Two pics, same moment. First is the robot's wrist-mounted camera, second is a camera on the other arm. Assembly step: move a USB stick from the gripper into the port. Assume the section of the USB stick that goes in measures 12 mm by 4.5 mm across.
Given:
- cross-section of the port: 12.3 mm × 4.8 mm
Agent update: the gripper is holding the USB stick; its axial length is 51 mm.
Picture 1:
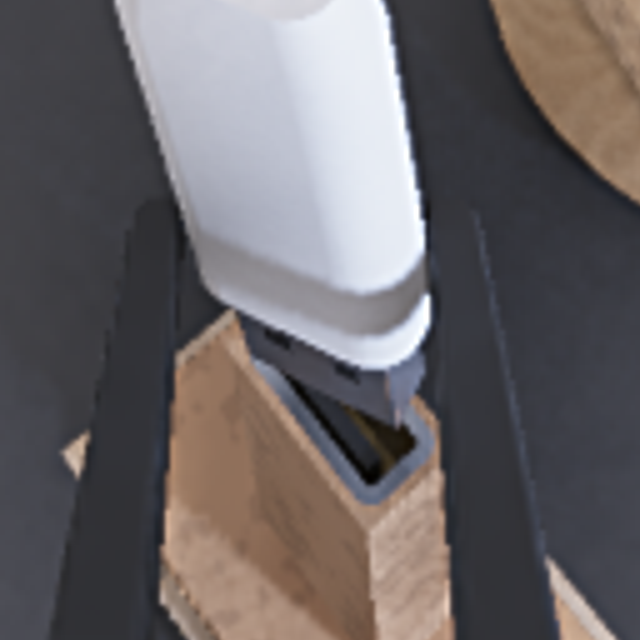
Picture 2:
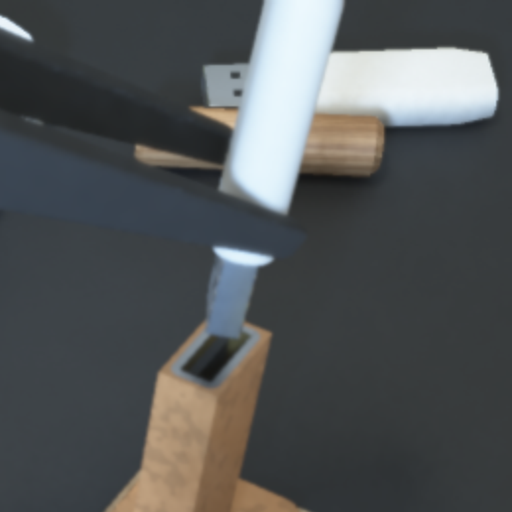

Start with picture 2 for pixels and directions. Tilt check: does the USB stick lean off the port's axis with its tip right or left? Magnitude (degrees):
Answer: left, 2°
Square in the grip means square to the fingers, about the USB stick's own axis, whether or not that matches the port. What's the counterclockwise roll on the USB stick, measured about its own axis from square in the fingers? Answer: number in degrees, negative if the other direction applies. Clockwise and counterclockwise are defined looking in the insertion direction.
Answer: -28
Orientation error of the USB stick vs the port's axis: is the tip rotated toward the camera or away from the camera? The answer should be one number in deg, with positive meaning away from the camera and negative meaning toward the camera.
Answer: -6
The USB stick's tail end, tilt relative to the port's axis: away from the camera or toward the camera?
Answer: away
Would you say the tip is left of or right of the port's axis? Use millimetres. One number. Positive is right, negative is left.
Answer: 0.0
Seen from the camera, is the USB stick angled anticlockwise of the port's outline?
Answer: Yes
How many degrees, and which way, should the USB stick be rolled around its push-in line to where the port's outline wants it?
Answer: 24° clockwise.
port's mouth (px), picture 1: (340,396)
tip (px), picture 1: (335,363)
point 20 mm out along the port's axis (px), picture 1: (327,290)
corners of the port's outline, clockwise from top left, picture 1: (262,350), (312,307), (420,443), (369,490)
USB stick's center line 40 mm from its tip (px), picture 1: (260,54)
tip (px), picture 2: (223,312)
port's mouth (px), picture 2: (215,352)
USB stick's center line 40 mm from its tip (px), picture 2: (297,26)
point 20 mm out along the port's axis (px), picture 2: (241,230)
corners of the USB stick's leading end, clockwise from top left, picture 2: (208,285), (242,291), (239,340), (204,334)
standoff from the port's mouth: 6.8 mm
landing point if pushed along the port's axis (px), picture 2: (215,352)
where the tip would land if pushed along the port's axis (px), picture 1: (339,396)
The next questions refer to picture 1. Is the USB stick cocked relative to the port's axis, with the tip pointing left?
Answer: no
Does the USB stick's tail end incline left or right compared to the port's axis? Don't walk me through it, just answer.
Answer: left
